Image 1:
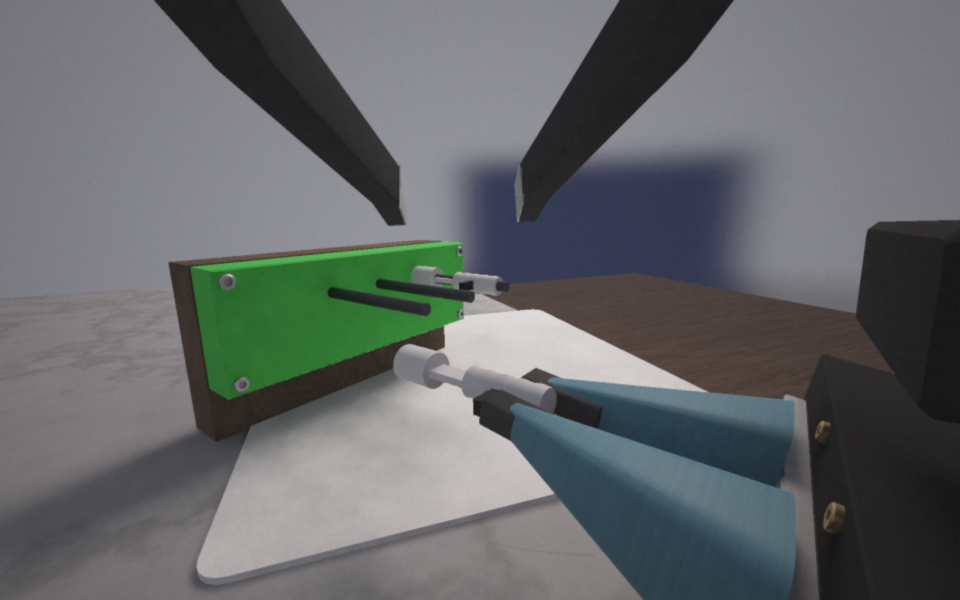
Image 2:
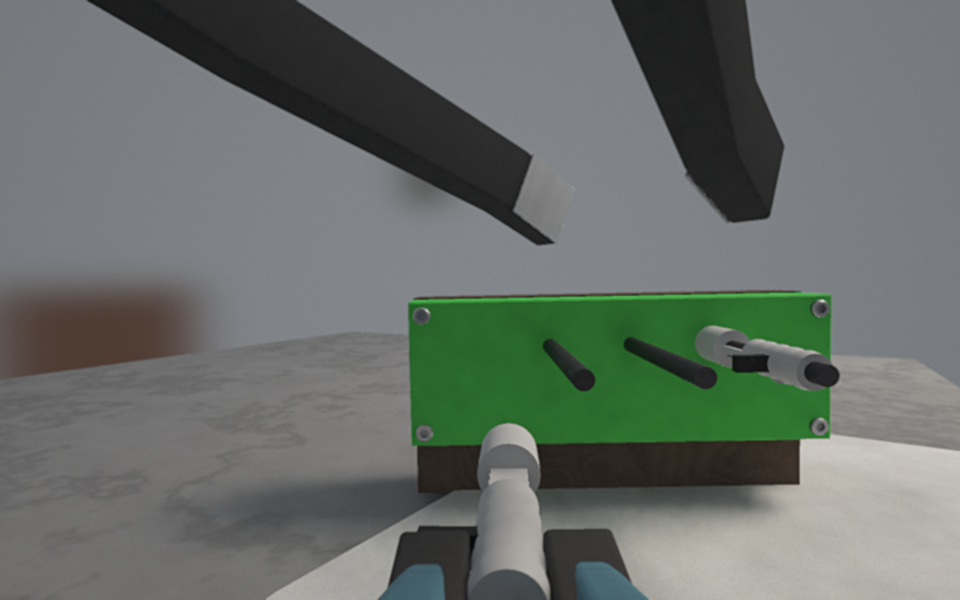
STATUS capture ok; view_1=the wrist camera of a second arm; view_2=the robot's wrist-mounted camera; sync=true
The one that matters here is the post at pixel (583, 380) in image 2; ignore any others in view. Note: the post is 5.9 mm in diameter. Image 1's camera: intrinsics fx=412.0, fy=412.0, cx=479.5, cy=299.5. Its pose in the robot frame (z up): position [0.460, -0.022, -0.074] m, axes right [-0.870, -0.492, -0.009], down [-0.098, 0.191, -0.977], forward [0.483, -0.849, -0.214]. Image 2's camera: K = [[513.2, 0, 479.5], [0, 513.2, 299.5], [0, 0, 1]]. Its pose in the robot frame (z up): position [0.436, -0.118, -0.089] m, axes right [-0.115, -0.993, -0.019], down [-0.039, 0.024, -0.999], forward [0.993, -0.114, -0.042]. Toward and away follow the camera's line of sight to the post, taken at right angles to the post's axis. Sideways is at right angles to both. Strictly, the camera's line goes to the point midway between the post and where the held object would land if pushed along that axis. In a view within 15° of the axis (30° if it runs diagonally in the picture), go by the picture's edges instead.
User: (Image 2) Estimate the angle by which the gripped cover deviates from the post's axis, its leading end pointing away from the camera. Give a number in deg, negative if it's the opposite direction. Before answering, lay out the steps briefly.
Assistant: Leading end at (508, 450)
50 mm back along its center line: (508, 557)
If it were straight, that would be at (525, 564)
The difference has a component of 12.8 px toward the camera
At about 6.66 px/mm, that's 12.8 / 6.66 = 1.9 mm
Its tail end leans asin(1.9 / 50) = 2° that way, so its leading end points away from the camera
Answer: +2
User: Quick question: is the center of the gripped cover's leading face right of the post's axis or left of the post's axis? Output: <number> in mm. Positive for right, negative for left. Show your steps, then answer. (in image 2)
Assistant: Leading end at (508, 450), post at (583, 380)
Gap along the axis ≈ 7.9 mm
Pushed straight on, it lands at (507, 440)
Its miss has a component of 94.8 px left
Scale that way ≈ 3.86 px/mm
Offset = 94.8 / 3.86 = 24.6 mm
Answer: -24.6
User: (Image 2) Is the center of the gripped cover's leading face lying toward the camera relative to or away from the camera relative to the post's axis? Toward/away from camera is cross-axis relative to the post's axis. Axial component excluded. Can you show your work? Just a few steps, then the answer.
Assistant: Image 2: leading end at (508, 450), post at (583, 380)
Image 1: leading end at (406, 361), post at (426, 309)
Let g be the gap along the axis, d the offset away from image 2's camera, and s the offset to the right in image 2
s ≈ -24.6 mm
In image 2 it looks -0.4 mm out along the axis: 0.27 g + 0.91 d + 0.32 s = -0.4
In image 1 it looks -3.7 mm out along the axis: 0.73 g + 0.46 d + 0.5 s = -3.7
Solving: g = 8.1 mm, d = 5.8 mm
Answer: Away
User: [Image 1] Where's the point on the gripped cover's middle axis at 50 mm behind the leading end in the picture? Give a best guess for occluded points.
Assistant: (513, 394)
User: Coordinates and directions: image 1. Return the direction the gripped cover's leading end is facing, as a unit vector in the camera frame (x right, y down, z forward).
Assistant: [-0.77, -0.11, 0.63]
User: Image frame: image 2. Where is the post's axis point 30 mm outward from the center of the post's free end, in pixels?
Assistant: (613, 410)
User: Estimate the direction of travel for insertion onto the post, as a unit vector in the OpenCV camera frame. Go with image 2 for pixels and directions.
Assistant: [0.01, -0.04, 1.00]
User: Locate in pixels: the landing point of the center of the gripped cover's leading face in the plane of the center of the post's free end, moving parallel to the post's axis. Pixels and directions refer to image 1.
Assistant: (392, 357)
